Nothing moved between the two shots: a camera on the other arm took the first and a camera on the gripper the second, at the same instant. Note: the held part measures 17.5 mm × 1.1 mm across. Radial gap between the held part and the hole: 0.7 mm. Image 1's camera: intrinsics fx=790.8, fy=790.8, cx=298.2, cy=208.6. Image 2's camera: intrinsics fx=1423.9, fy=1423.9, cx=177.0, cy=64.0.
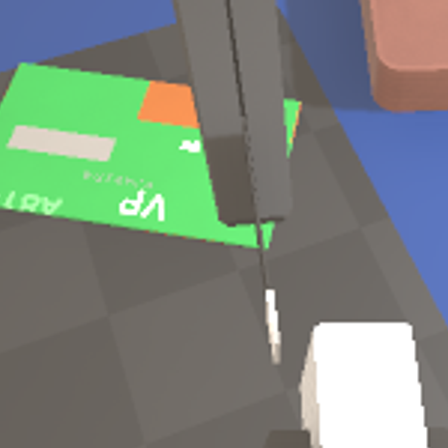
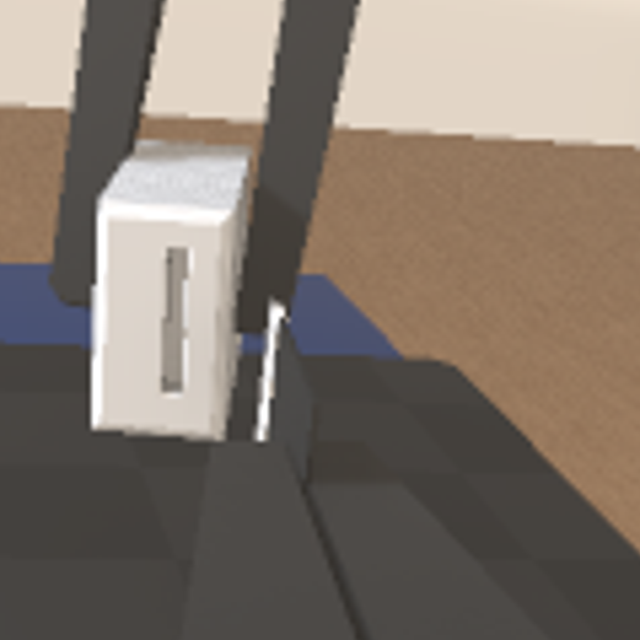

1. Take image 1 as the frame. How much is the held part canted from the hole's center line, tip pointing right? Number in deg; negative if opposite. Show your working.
Tip at (276, 353)
30 mm back along its center line: (255, 212)
If it were straight, that would be at (270, 219)
The difference has a component of 13.7 px left
At about 4.74 px/mm, that's 13.7 / 4.74 = 2.9 mm
Its back end leans asin(2.9 / 30) = 6° that way, so its tip points right
=> 6

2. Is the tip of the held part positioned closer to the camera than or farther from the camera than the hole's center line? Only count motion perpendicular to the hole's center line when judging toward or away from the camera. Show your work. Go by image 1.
Image 1: tip at (276, 353), hole at (341, 349)
Image 2: tip at (267, 370), hole at (174, 322)
Let g be the gap along the axis, d the offset away from image 1's camera, and s the offset to the right in image 1
s ≈ -12.3 mm
In image 1 it looks 0.3 mm out along the axis: 0.94 g - 0.35 d - 0.02 s = 0.3
In image 2 it looks 1.8 mm out along the axis: 0.34 g + 0.93 d + 0.15 s = 1.8
Solving: g = 1.3 mm, d = 3.4 mm
=> Farther

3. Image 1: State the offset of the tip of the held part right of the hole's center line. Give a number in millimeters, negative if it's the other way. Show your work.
Tip at (276, 353), hole at (341, 349)
Gap along the axis ≈ 1.4 mm
Pushed straight in, it lands at (277, 360)
Its miss has a component of 64.4 px left
Scale that way ≈ 5.23 px/mm
Offset = 64.4 / 5.23 = 12.3 mm
=> -12.3

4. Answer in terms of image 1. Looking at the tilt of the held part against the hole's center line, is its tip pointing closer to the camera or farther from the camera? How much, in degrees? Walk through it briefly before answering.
Tip at (276, 353)
30 mm back along its center line: (255, 212)
If it were straight, that would be at (270, 219)
The difference has a component of 10.2 px closer to the camera
At about 2.4 px/mm, that's 10.2 / 2.4 = 4.2 mm
Its back end leans asin(4.2 / 30) = 8° that way, so its tip points farther from the camera
=> Farther, 8°

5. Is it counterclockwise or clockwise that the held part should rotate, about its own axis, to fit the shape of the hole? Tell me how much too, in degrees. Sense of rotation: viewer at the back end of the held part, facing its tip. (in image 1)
Counterclockwise, 3°
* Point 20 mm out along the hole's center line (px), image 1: (332, 256)
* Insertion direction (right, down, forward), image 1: [0.06, 0.86, -0.51]
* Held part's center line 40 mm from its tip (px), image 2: (298, 471)
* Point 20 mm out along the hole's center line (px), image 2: (155, 381)
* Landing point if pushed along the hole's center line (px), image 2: (268, 366)

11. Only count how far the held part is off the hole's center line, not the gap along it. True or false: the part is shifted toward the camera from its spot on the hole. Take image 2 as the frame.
False

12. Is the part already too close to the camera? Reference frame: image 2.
No
